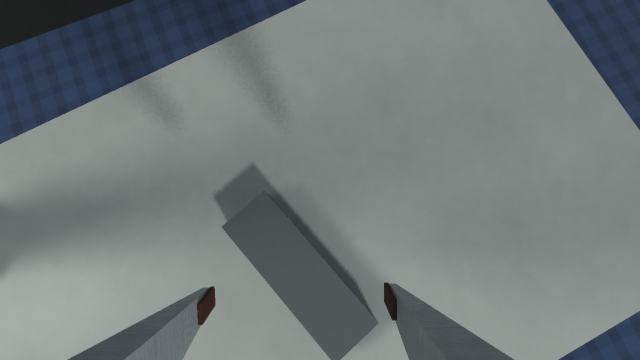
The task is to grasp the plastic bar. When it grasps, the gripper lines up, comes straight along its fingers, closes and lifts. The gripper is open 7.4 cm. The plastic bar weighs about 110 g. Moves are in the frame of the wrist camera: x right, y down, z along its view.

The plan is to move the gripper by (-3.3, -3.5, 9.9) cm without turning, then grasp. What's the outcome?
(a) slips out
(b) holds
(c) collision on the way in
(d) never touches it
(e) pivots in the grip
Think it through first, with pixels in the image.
Open fingertips: (211, 202) and (312, 200)
Their height above the table: 2.1 cm
Way in: clear.
The fingers overlap it by 0.5 cm from their tips.
They meet a corner or a slope.
That's too steep for friction to hold.
Answer: a
